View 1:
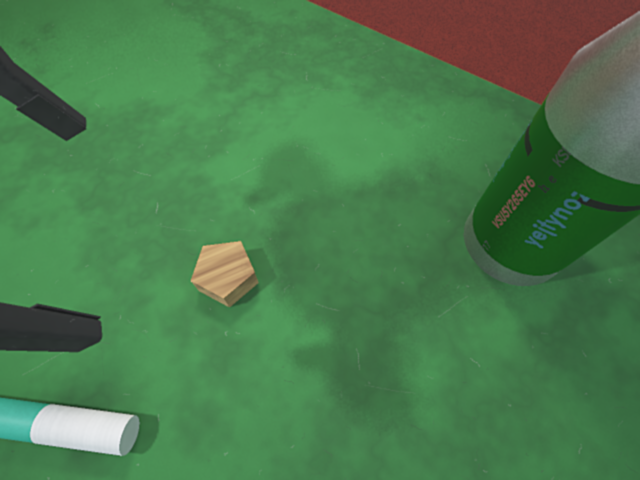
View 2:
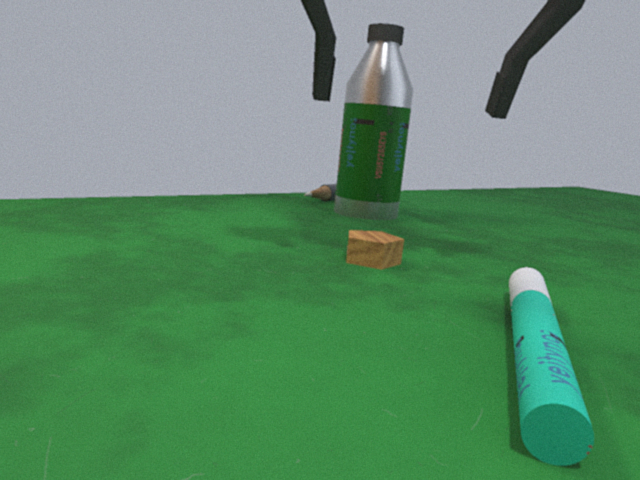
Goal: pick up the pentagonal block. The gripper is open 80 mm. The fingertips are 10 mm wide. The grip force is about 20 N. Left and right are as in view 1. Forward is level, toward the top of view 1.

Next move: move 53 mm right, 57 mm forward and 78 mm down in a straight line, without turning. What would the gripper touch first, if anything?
Nothing
